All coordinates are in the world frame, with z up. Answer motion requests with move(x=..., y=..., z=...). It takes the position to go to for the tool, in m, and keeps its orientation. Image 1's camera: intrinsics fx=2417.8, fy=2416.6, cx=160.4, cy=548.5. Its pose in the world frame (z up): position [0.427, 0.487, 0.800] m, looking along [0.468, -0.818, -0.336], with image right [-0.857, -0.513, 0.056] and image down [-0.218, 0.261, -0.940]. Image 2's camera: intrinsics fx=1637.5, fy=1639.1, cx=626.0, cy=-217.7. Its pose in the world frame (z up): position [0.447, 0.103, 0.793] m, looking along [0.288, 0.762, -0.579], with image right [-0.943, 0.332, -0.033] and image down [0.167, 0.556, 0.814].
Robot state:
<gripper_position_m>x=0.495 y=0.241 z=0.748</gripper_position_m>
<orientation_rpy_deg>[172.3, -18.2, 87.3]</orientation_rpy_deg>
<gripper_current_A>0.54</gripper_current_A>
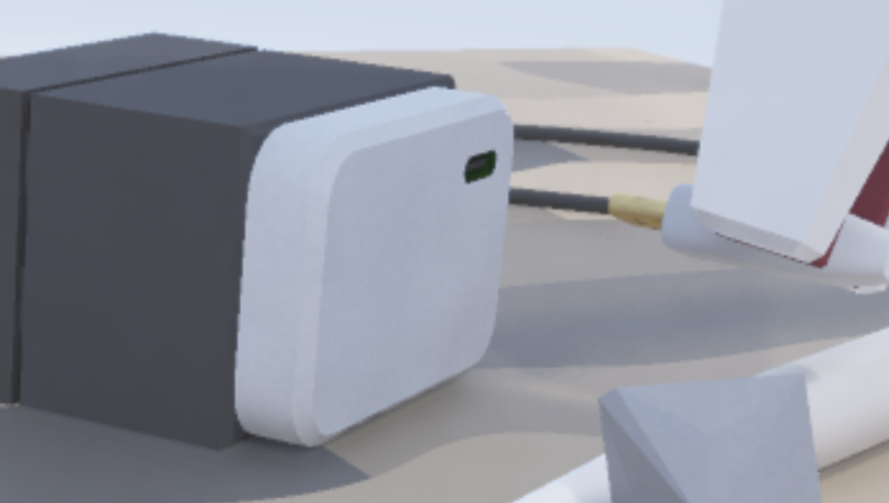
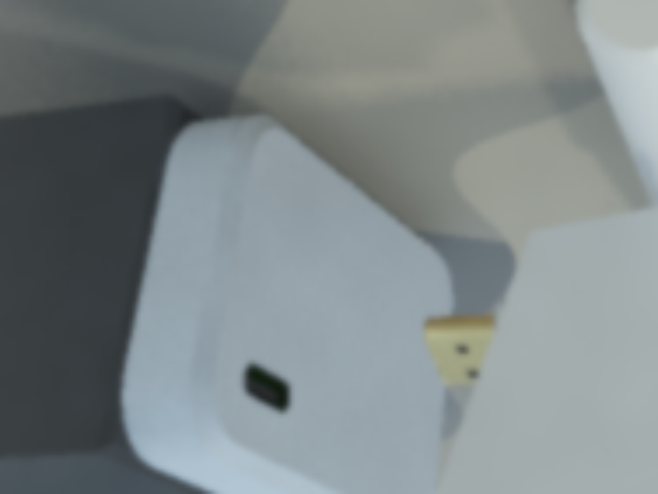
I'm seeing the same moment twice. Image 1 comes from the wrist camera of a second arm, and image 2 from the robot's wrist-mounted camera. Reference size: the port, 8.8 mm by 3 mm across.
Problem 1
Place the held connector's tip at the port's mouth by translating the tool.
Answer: move(x=0.512, y=0.241, z=0.750)
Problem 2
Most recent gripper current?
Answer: 0.54 A
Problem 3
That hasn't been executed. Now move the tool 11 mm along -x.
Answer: move(x=0.484, y=0.241, z=0.748)
